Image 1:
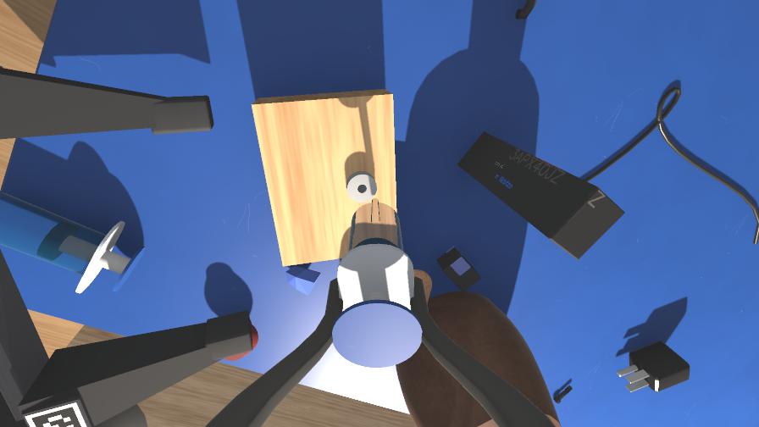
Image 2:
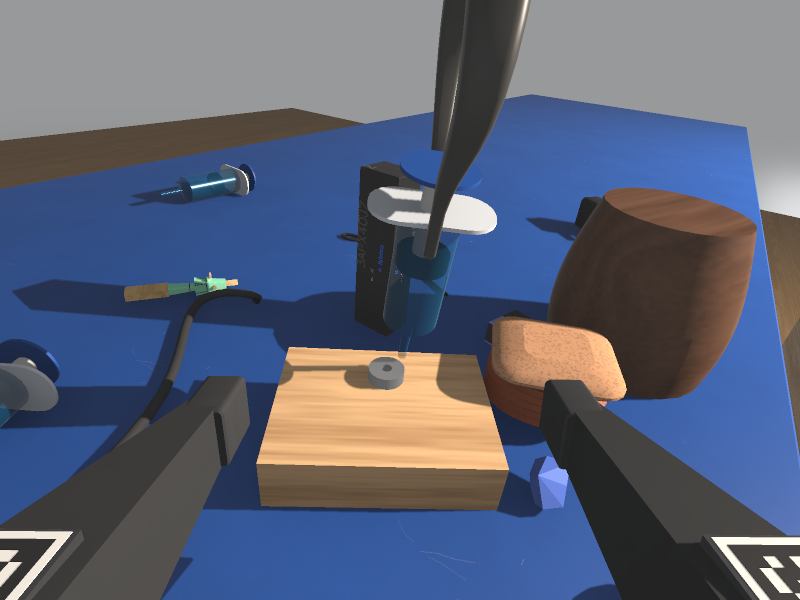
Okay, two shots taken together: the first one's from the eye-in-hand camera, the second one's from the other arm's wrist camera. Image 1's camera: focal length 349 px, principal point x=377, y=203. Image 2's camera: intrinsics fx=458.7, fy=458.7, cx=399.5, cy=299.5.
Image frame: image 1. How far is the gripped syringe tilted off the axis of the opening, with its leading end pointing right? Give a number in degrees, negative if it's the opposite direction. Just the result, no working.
9.6
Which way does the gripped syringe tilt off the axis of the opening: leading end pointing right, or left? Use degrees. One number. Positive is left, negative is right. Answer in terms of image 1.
-9.6
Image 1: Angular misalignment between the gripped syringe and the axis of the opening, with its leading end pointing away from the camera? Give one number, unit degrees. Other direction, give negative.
-0.4
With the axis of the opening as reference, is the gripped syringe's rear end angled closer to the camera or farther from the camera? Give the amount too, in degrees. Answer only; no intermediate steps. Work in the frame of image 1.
Farther, 0.4 deg
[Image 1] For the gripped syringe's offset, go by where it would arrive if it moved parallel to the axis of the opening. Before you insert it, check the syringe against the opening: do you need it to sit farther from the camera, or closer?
Closer
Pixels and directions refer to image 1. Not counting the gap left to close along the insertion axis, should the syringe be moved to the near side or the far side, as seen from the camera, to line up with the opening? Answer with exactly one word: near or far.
near
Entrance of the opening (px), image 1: x=362, y=188
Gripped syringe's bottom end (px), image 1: x=375, y=200
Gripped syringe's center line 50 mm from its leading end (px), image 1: x=376, y=256
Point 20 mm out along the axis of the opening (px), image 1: x=367, y=203
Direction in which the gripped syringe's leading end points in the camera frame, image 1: [-0.01, -0.46, 0.89]
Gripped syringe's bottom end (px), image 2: x=401, y=355
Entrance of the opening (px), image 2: x=386, y=367
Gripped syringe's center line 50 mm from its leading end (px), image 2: x=420, y=267
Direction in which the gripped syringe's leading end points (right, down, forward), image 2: [-0.14, 0.76, 0.64]
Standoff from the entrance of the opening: 2 mm
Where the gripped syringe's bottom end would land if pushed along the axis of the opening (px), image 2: x=401, y=359
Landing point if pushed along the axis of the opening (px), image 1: x=374, y=199
